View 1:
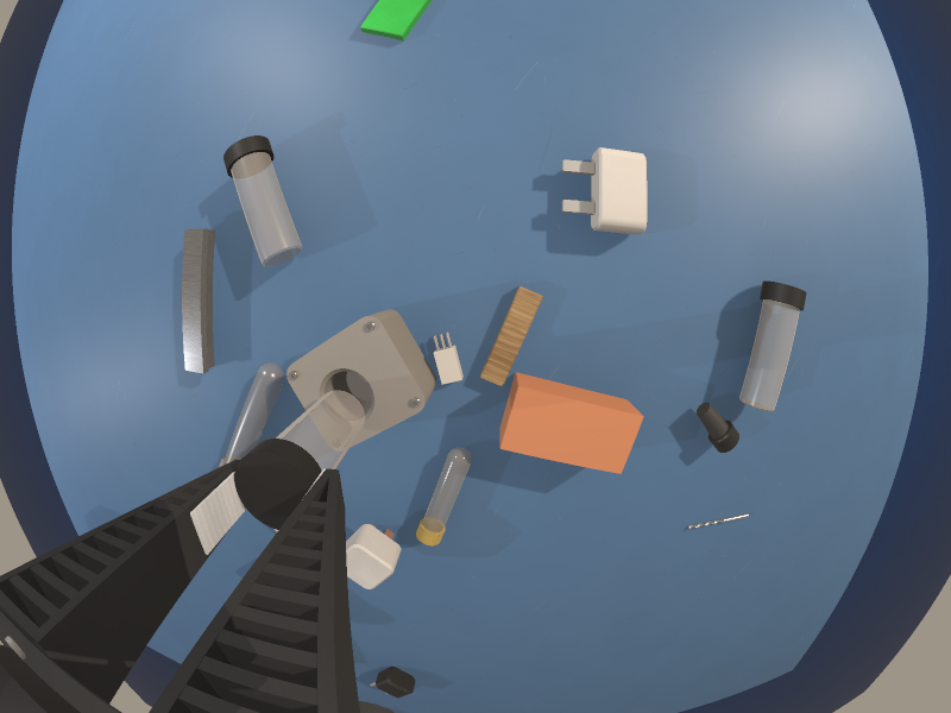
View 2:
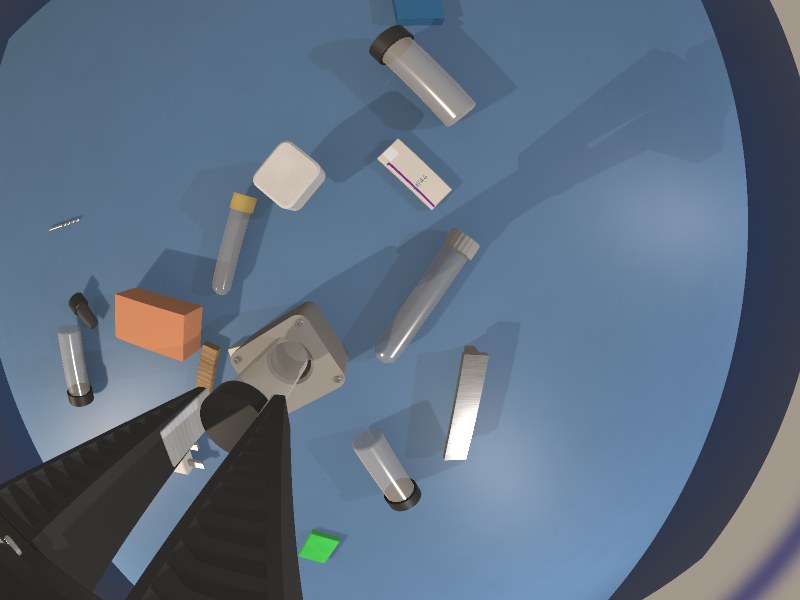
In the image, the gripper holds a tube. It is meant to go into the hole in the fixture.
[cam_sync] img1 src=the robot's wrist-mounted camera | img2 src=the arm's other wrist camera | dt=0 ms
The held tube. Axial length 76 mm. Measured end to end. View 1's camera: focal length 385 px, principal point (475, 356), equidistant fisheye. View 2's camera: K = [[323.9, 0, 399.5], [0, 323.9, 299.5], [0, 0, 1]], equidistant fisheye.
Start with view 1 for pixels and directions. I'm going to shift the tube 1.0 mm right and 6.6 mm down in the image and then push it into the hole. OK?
No. That move goes the wrong way. Swing the tube's tail end 4° left, pivoting on its tip. Shift the tube 1.0 mm right and 6.6 mm up in the image. Then guide it straight in.
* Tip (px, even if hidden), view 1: (341, 414)
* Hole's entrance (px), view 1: (346, 397)
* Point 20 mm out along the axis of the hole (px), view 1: (330, 411)
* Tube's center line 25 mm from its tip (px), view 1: (323, 434)
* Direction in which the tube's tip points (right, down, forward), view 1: [-0.01, -0.21, 0.98]
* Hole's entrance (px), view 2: (289, 362)
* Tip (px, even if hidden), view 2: (287, 356)
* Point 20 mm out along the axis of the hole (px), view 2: (281, 376)
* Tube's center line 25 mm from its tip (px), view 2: (273, 374)
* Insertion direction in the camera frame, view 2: [-0.08, -0.21, 0.97]
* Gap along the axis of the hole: 6.2 mm
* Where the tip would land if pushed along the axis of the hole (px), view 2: (290, 352)
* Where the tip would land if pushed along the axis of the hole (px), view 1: (345, 410)
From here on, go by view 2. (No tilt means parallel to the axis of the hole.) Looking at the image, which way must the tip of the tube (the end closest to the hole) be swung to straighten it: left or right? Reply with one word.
left
